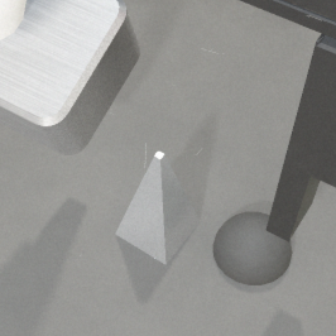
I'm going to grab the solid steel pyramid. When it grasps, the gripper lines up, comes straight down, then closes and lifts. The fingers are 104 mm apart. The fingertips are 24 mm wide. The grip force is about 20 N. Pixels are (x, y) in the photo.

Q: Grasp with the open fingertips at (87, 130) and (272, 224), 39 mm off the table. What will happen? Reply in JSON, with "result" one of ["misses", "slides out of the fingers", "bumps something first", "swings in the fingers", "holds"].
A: {"result": "holds"}
